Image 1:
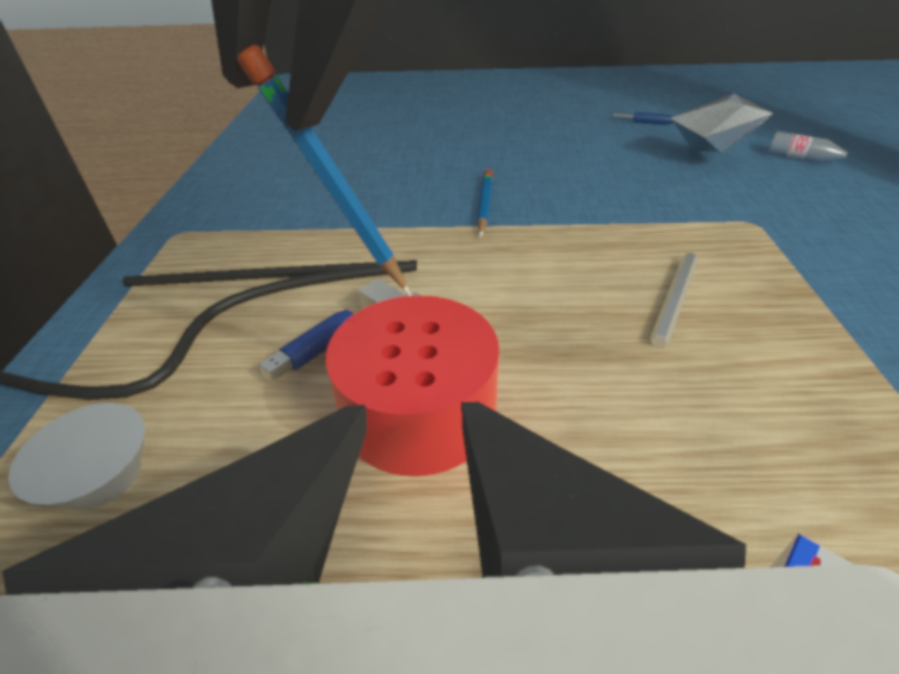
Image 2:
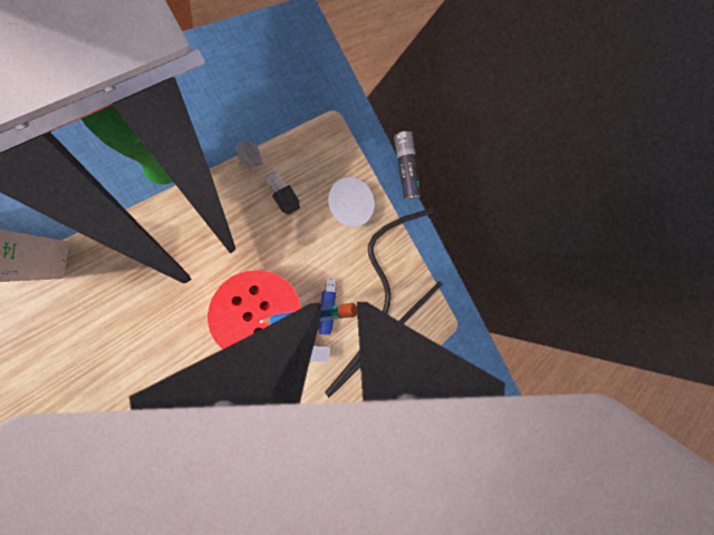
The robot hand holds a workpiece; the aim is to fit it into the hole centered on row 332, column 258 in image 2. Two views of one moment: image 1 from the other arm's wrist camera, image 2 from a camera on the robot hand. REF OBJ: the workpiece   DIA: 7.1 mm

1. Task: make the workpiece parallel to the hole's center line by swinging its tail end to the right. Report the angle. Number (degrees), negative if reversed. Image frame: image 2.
-24
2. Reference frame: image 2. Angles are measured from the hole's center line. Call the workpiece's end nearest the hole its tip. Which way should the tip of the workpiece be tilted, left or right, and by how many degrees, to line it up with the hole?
Right, 24 degrees
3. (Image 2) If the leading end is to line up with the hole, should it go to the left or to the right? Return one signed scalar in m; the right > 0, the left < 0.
0.001
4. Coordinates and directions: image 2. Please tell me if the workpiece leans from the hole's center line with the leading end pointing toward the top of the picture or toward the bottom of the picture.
Down
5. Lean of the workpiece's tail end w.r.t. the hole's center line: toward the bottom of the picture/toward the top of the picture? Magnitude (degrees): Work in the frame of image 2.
Up, 10°
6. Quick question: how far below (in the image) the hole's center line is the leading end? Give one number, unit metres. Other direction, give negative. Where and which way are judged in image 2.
-0.012
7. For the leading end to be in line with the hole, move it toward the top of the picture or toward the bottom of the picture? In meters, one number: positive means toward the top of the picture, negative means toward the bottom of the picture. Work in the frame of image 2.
-0.012
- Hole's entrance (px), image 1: (430, 327)
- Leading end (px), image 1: (410, 295)
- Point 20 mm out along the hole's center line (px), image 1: (427, 287)
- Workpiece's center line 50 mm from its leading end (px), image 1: (328, 173)
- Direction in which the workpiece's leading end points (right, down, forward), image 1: [0.47, 0.71, 0.52]
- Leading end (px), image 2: (260, 321)
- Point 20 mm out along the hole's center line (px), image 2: (261, 337)
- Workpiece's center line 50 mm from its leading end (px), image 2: (305, 315)
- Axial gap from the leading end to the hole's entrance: 0.024 m
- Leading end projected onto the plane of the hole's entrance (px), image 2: (257, 316)
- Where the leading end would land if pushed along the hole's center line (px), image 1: (414, 345)
